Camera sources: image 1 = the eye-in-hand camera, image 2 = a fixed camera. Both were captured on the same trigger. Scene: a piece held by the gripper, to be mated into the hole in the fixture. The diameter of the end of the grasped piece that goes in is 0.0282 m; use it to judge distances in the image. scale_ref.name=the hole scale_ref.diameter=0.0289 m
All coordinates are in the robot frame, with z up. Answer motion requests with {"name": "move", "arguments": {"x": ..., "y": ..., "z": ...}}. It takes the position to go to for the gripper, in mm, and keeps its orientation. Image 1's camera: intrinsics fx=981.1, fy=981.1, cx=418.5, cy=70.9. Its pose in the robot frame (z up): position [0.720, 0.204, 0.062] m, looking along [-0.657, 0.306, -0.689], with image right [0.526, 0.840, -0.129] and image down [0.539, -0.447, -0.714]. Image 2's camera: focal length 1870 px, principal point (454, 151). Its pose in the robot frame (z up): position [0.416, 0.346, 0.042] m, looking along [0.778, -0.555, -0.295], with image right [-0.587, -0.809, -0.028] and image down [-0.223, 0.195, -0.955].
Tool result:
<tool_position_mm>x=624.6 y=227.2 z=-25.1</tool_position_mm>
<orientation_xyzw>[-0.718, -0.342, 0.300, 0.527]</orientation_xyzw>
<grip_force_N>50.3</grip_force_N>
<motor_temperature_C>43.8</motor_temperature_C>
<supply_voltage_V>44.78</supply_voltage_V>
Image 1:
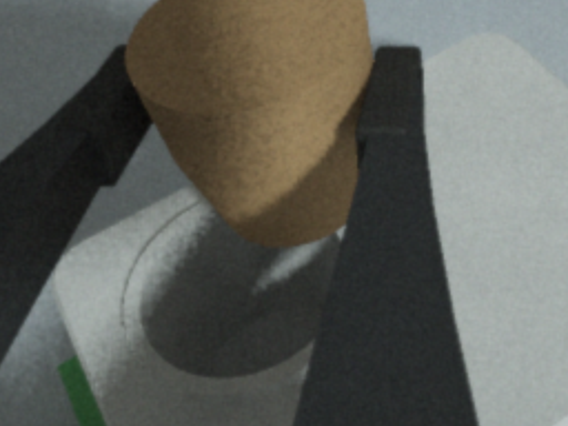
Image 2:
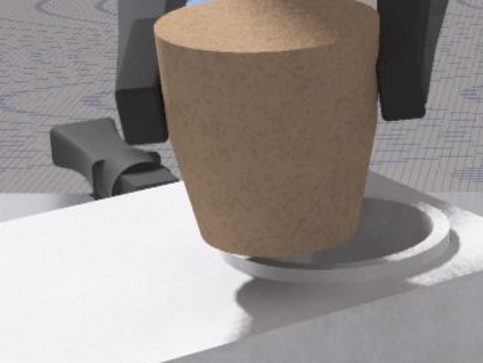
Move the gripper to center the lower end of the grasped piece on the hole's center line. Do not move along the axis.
{"name": "move", "arguments": {"x": 630.9, "y": 214.5, "z": -25.1}}
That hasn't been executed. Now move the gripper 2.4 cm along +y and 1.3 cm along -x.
{"name": "move", "arguments": {"x": 611.6, "y": 251.2, "z": -25.1}}
